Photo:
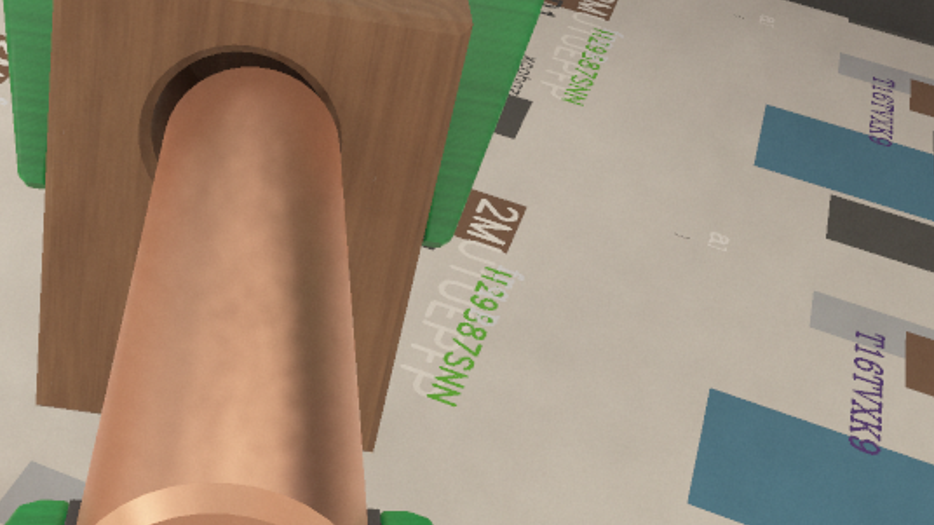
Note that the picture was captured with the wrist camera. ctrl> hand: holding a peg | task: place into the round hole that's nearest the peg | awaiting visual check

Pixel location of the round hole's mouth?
(239,141)

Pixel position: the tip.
(251,147)

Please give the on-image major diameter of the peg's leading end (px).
152 px

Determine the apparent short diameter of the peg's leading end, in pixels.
140 px

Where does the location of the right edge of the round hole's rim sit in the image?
(329,157)

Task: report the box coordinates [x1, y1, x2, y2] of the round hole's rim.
[149, 56, 330, 221]

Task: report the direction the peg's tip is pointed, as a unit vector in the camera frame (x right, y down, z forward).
[0.00, -0.51, 0.86]

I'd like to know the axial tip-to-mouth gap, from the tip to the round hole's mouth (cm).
0.48 cm

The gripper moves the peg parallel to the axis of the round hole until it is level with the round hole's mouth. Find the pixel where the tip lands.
(253,135)

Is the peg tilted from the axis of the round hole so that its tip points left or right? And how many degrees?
left, 2 degrees

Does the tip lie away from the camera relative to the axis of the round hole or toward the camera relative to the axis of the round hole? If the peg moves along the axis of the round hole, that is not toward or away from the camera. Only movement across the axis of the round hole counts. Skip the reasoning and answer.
toward

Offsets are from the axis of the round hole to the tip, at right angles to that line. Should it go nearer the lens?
No

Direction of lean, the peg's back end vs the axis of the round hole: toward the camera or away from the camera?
toward
